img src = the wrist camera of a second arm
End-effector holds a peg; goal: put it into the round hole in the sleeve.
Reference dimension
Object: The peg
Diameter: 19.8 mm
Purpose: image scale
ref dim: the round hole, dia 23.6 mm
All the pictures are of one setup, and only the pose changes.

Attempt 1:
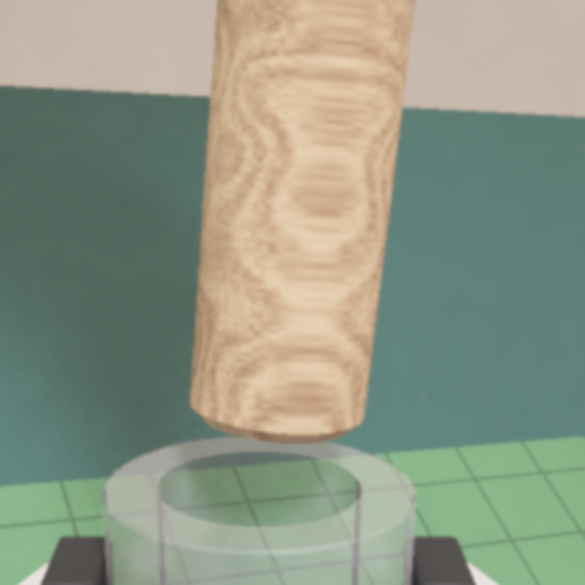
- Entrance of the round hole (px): x=259, y=485

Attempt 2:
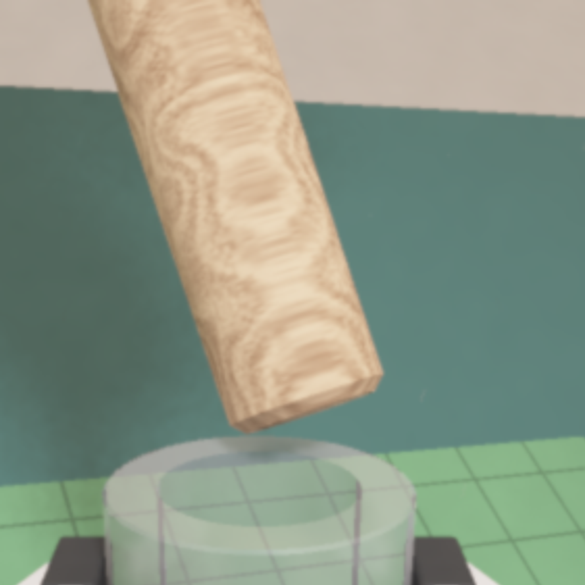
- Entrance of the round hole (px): x=259, y=485

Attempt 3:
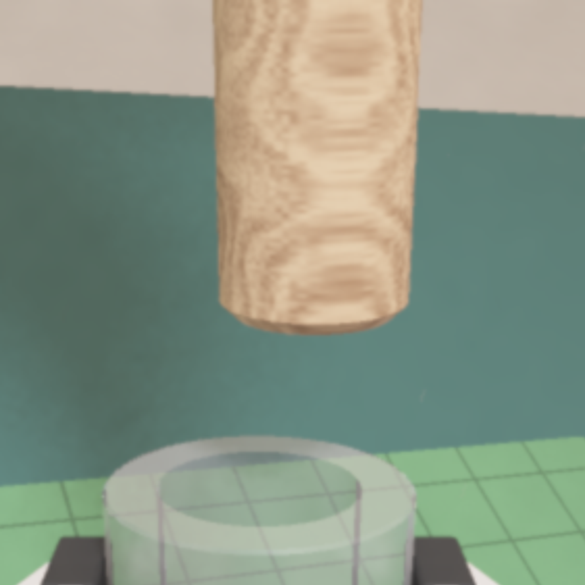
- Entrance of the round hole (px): x=259, y=485

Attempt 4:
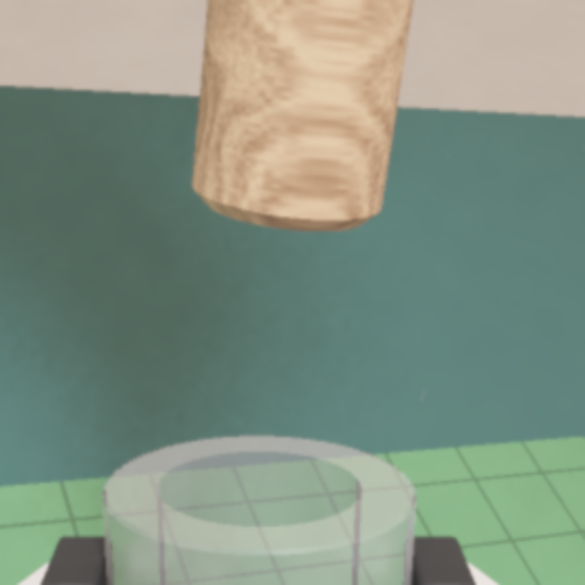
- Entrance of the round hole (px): x=259, y=485

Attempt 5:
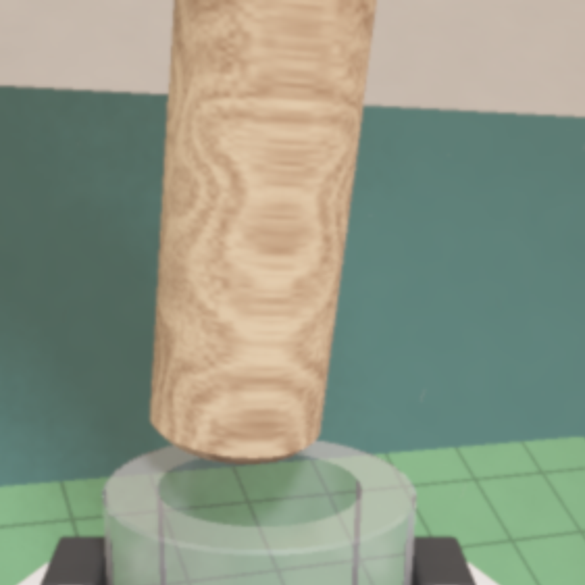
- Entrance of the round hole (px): x=259, y=485

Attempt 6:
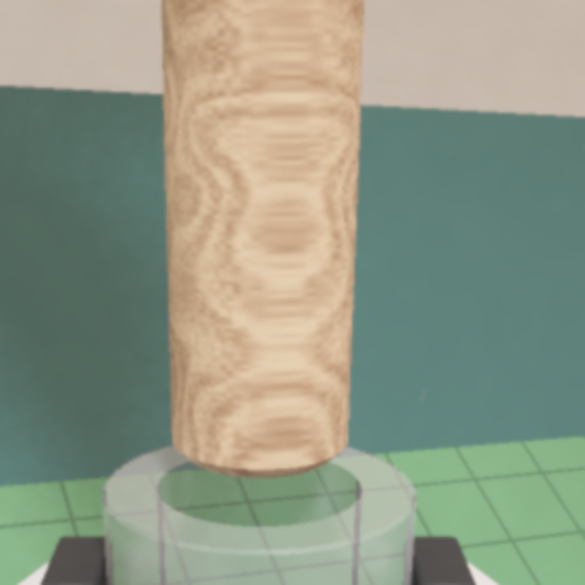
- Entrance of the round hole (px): x=259, y=485

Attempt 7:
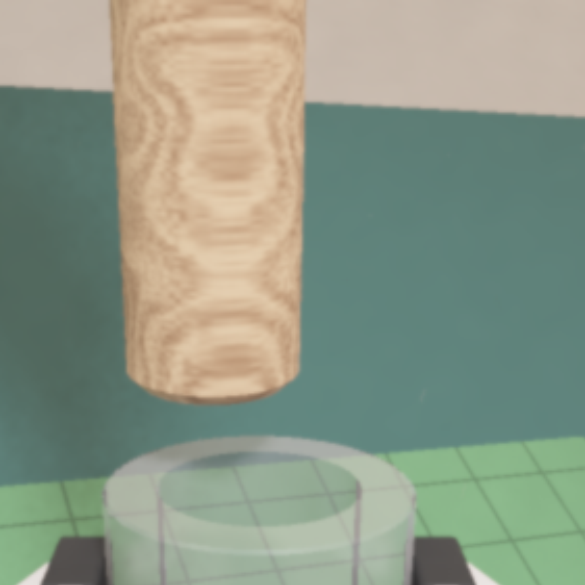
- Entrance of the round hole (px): x=259, y=485

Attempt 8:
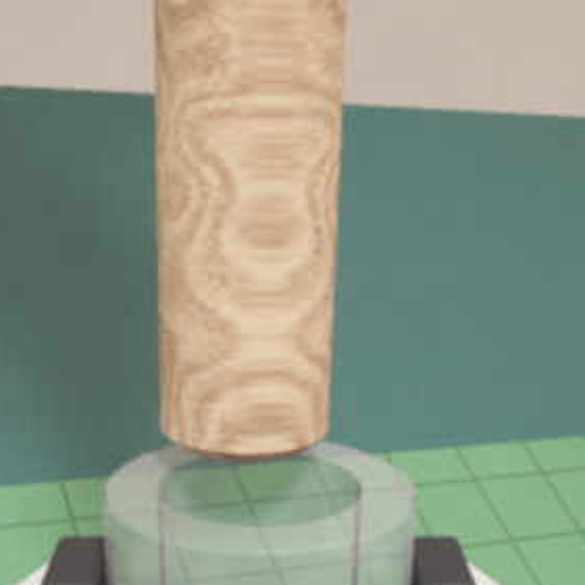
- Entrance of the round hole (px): x=259, y=485
